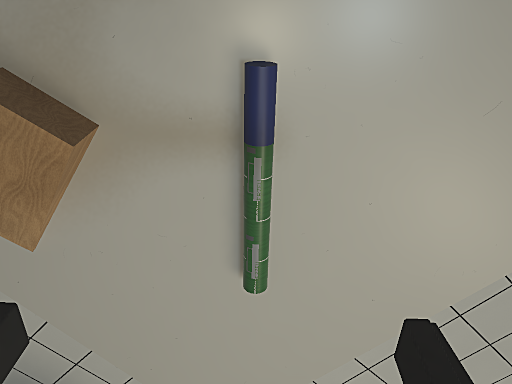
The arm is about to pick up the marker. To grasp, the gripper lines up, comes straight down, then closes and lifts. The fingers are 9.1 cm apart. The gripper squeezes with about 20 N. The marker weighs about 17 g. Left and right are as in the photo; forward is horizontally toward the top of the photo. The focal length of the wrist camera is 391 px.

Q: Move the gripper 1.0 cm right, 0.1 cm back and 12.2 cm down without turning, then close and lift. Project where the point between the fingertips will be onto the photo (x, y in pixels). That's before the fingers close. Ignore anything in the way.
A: (259, 150)

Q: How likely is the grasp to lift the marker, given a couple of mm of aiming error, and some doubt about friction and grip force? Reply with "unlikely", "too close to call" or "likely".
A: unlikely

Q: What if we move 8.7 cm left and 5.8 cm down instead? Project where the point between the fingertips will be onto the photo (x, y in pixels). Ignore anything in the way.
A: (0, 206)

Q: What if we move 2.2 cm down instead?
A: (220, 270)

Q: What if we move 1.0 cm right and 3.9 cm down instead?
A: (255, 239)

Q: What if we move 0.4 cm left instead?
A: (196, 329)
